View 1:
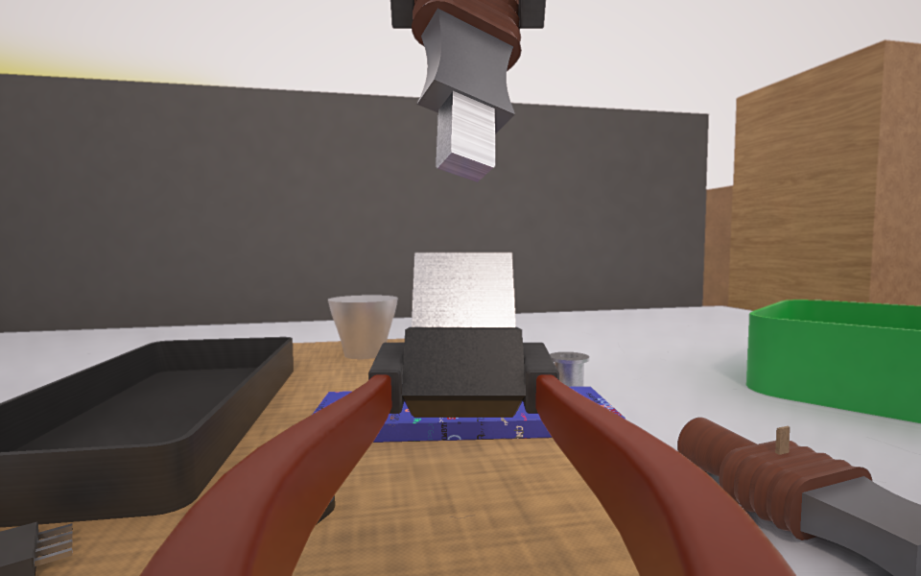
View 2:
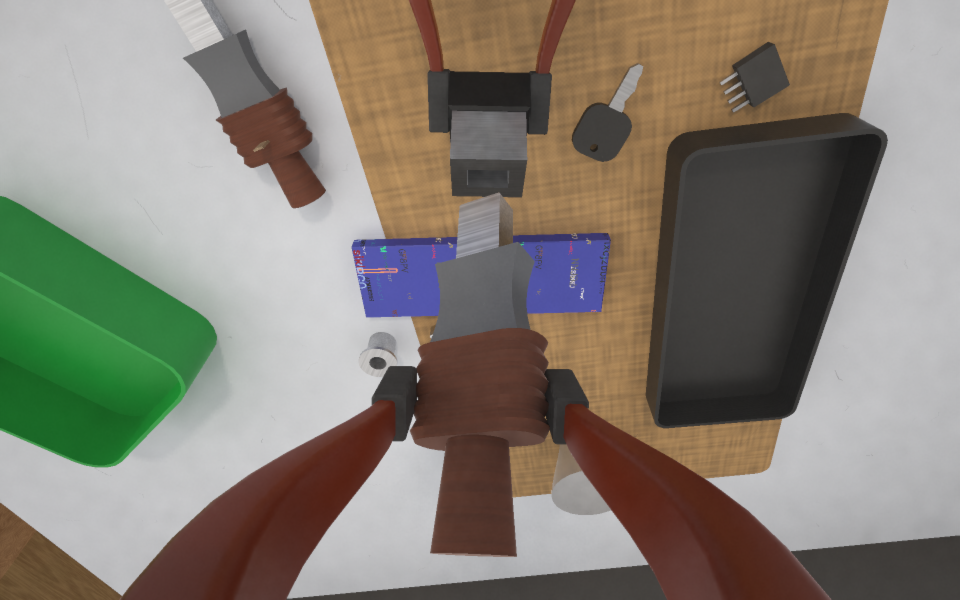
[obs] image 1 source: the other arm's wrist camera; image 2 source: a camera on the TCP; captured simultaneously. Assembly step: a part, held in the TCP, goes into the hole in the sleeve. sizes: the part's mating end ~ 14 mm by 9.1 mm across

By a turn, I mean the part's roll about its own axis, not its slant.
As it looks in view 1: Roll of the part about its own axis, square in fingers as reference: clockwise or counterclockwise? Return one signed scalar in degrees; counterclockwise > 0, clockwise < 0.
-29
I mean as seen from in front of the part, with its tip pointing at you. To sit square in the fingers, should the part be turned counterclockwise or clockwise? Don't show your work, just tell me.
Counterclockwise
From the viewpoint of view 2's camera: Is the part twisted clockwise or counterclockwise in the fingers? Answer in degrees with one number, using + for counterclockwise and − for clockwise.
+29
